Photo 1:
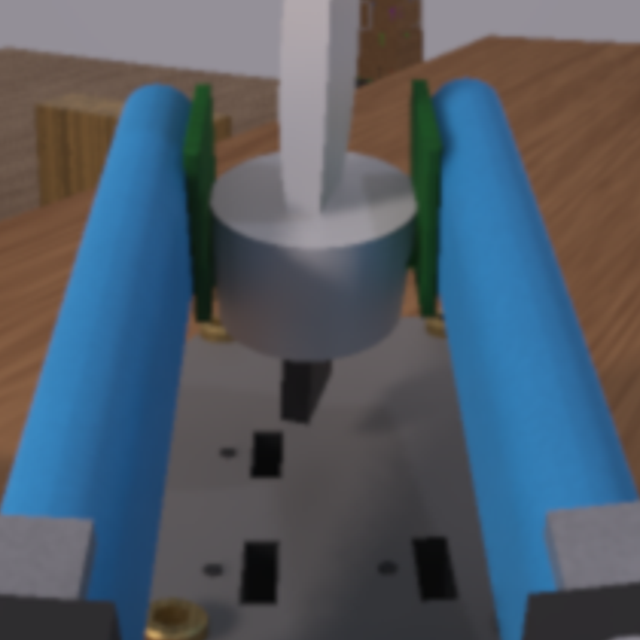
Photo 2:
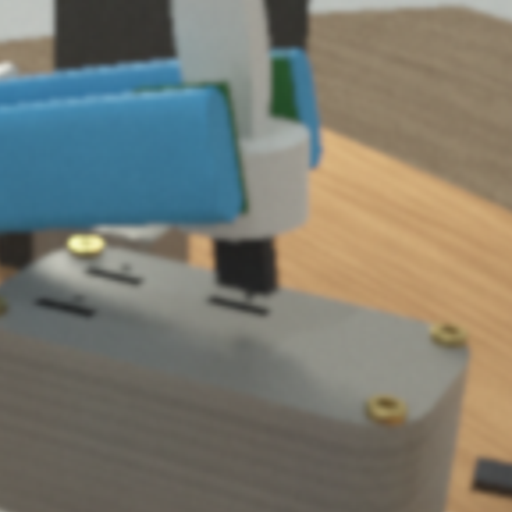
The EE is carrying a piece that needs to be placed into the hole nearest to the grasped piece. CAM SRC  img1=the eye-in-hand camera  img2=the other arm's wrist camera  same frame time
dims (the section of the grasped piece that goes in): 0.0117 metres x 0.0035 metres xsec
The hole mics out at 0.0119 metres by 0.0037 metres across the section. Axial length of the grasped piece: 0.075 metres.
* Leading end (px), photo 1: (306,397)
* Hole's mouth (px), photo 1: (267,454)
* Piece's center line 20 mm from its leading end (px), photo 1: (312,255)
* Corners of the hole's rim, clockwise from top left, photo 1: (253,431), (283,431), (282,478), (249,478)
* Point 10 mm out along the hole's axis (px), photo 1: (265,381)
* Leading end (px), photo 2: (247,288)
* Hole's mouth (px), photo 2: (238,305)
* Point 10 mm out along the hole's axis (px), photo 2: (241,254)
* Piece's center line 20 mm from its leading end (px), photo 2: (236,179)
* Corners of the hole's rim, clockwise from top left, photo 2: (203,302), (212,295), (272,309), (264,316)
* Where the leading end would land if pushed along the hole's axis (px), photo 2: (245,319)
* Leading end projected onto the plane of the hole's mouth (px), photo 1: (307,439)
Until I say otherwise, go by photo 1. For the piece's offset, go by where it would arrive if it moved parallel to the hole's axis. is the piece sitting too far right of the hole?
yes
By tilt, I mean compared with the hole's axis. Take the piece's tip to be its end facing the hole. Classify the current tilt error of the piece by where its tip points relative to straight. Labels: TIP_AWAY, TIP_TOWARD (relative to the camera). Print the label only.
TIP_AWAY
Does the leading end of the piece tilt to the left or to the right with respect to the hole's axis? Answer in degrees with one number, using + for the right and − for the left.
-3
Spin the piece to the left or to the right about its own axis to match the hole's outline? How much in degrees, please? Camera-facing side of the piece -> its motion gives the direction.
14 degrees right
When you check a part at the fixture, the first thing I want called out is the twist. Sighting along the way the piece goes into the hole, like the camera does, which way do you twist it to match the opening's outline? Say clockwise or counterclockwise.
counterclockwise
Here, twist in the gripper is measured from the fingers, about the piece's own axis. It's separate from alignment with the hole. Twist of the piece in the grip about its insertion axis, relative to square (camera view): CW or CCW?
CW
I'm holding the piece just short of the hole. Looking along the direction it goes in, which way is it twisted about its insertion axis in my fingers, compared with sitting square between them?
Clockwise
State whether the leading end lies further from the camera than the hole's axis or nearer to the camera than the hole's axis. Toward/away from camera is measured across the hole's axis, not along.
Further
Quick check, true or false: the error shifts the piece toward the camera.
False
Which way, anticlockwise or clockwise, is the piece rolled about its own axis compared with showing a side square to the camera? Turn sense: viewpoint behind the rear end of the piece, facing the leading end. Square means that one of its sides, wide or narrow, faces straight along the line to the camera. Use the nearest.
Clockwise
